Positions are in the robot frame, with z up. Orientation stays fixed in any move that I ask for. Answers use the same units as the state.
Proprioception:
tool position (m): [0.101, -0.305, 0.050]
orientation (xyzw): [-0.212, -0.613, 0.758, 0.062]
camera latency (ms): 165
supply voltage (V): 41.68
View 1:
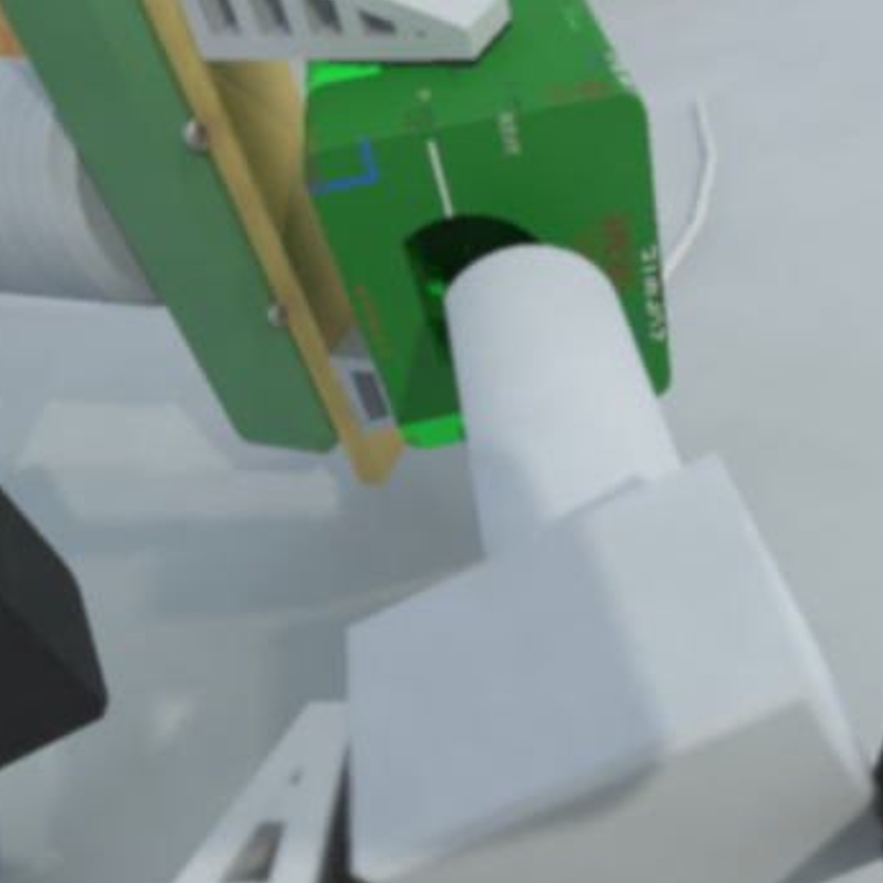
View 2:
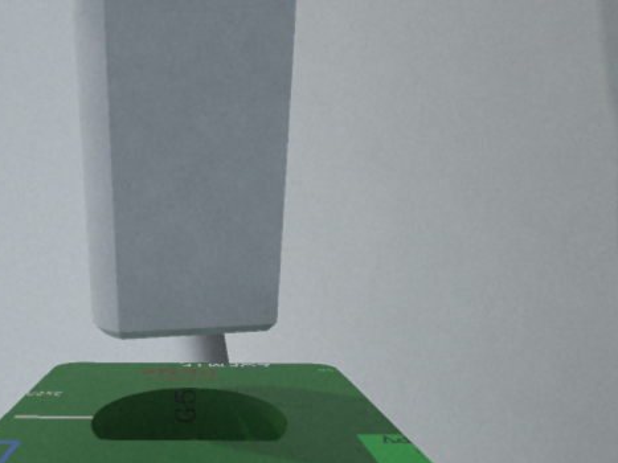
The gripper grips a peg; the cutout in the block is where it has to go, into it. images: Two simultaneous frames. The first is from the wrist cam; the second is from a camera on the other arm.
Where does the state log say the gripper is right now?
[0.101, -0.305, 0.050]
